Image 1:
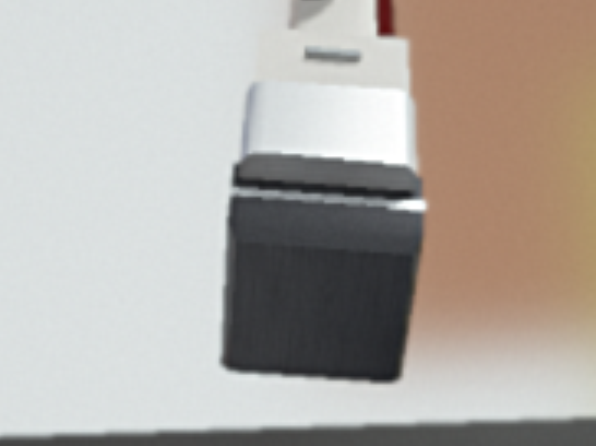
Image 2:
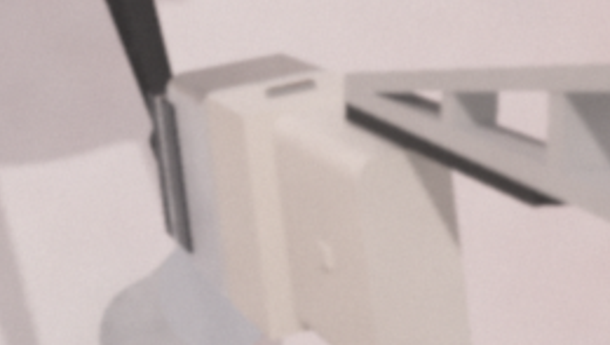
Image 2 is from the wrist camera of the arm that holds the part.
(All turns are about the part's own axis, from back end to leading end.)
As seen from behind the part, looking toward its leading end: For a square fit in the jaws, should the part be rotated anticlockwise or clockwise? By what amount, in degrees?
Clockwise, 10 degrees
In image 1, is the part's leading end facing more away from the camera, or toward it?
Toward
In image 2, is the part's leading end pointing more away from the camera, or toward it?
Away
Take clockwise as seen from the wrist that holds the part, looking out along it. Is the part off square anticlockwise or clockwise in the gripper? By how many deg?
Anticlockwise, 10 degrees
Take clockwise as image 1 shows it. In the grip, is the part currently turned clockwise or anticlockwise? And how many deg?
Clockwise, 10 degrees
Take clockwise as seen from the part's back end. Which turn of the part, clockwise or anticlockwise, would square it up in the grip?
Clockwise
